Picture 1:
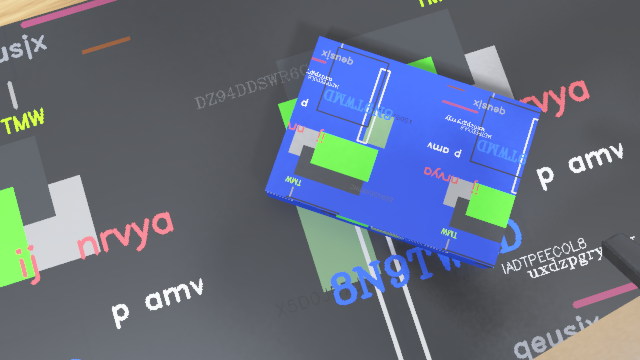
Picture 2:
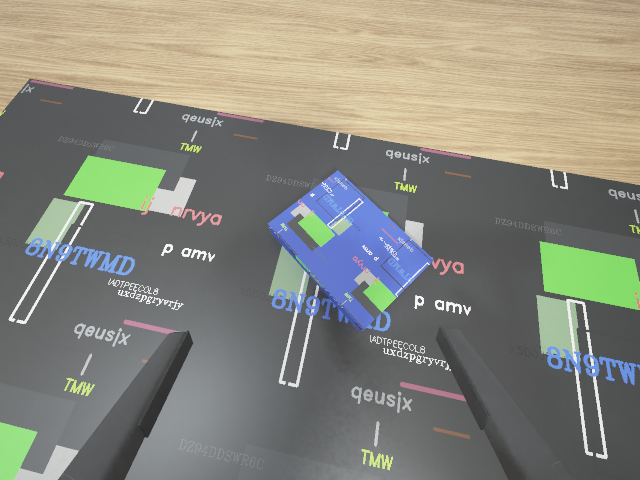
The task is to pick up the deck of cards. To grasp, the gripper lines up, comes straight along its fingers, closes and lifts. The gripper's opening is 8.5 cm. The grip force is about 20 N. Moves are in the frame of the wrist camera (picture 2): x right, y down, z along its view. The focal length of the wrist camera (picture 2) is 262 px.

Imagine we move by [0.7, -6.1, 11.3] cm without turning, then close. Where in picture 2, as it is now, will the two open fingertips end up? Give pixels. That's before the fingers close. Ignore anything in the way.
[272, 204] and [381, 203]

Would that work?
No.

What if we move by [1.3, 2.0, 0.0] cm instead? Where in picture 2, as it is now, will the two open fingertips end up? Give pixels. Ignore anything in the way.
[230, 394] and [475, 389]

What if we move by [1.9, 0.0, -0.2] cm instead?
[245, 338] and [495, 334]

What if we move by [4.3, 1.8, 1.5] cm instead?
[316, 367] and [525, 363]

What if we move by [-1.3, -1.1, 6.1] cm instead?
[220, 278] and [367, 276]

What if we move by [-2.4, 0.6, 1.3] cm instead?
[145, 340] and [362, 337]

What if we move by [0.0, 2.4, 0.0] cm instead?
[191, 405] and [437, 400]

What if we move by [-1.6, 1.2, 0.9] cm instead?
[161, 359] and [385, 355]

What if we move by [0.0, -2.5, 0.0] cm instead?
[191, 263] and [437, 260]
